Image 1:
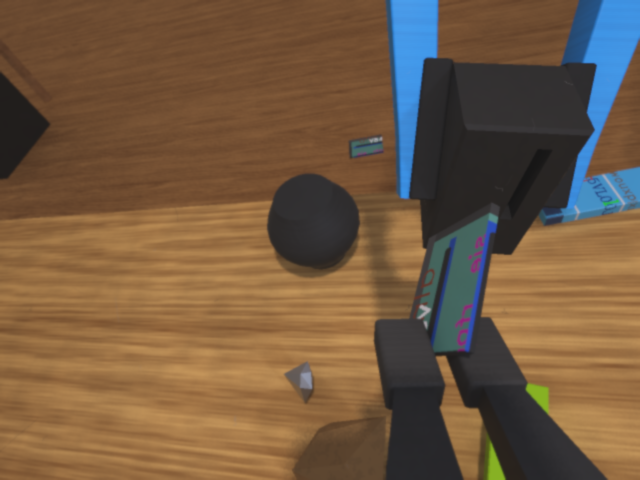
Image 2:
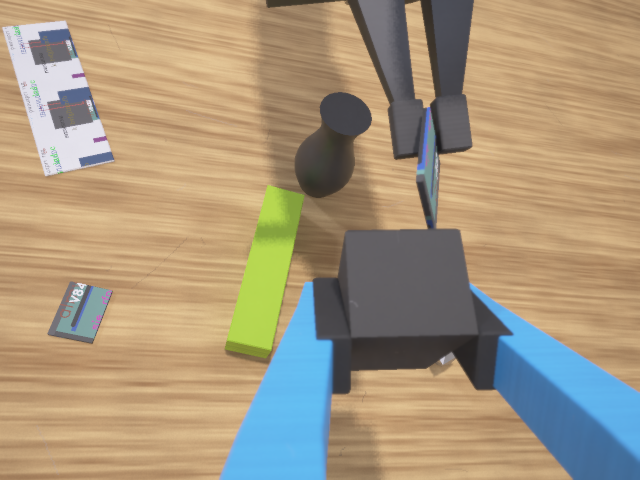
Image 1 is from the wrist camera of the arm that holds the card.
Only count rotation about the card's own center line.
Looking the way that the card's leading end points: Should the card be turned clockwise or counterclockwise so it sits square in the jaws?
counterclockwise

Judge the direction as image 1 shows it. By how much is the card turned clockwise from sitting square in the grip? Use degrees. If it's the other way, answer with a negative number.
18.9

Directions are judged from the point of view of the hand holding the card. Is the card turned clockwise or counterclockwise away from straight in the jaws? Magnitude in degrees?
clockwise, 18.9 deg

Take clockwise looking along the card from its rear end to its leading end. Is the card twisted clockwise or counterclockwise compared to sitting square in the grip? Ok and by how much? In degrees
clockwise, 18.9 deg

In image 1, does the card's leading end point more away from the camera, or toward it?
away
